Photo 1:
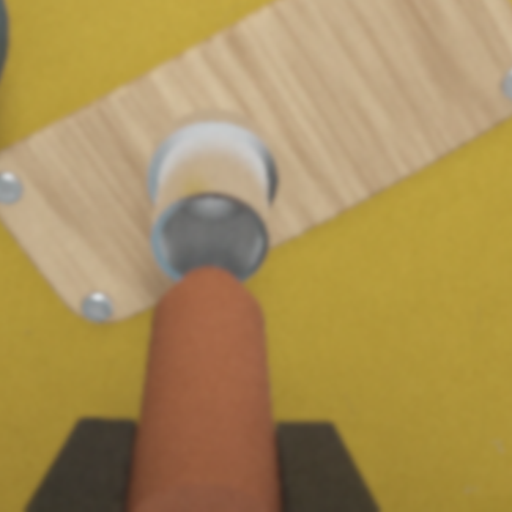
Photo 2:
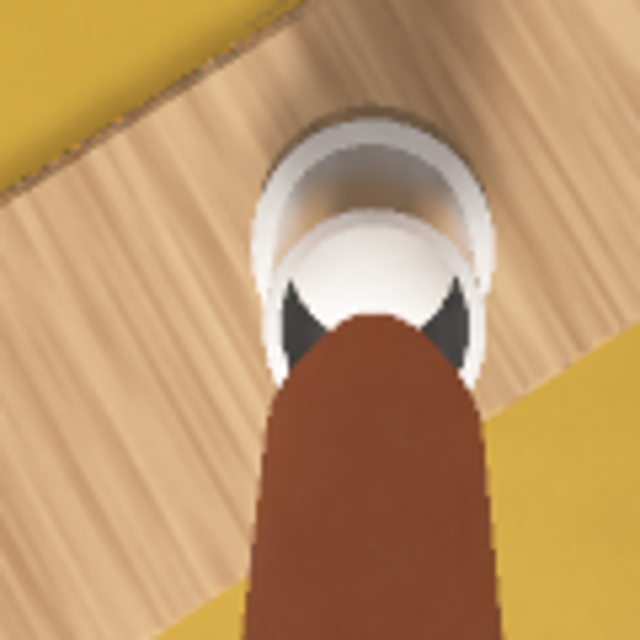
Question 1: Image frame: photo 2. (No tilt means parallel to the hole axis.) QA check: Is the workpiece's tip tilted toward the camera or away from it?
The tip is tilted 7° toward the camera.
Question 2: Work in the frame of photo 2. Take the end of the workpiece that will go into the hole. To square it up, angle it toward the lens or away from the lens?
Away from the lens
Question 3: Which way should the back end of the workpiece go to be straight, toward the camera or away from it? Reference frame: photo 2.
Toward the camera, by 7°.
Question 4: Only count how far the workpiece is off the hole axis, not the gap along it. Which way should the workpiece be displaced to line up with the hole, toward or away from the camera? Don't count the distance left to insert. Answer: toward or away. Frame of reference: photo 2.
away
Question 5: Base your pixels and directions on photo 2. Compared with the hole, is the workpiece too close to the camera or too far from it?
Too close
